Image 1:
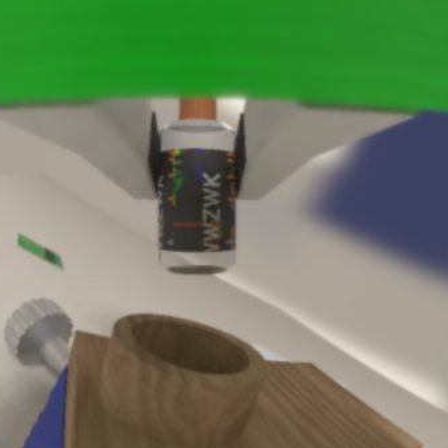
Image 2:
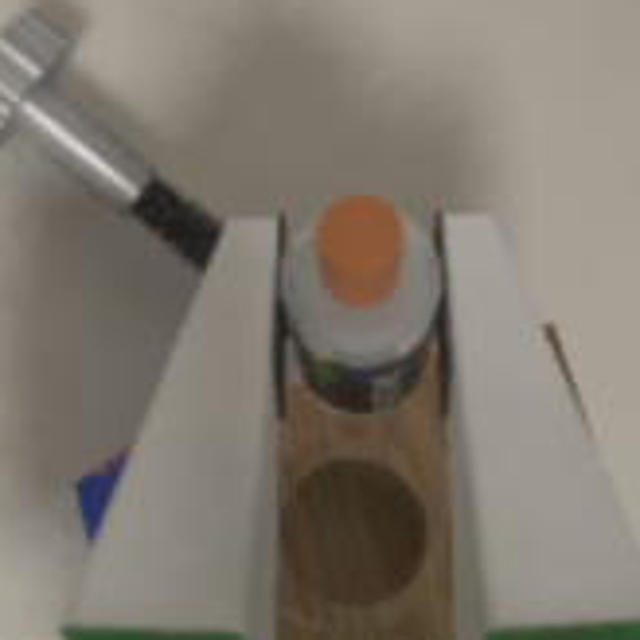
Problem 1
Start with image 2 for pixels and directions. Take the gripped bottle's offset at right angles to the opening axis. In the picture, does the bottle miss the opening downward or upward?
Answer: It misses upward in the picture.

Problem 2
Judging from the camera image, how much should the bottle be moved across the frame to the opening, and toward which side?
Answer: 2.2 mm toward the right

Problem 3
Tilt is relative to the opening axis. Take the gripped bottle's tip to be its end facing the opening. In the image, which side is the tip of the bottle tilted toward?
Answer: Right

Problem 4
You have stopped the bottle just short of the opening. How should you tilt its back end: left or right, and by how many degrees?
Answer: Right, 16°
